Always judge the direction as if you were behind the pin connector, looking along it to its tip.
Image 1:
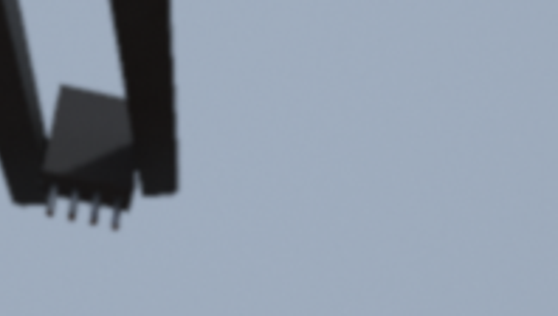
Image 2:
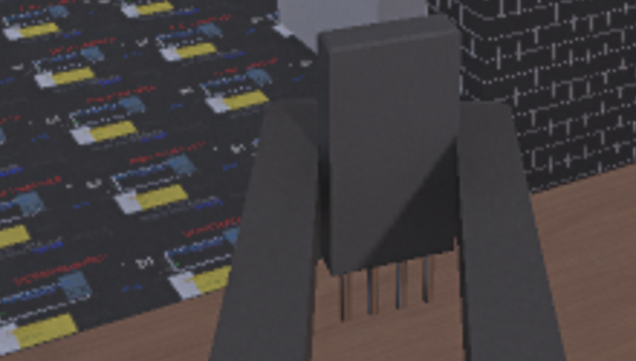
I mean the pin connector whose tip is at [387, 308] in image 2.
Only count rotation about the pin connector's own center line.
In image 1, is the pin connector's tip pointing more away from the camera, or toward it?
Toward

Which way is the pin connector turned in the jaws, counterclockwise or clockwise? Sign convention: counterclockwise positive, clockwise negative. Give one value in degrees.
19.2
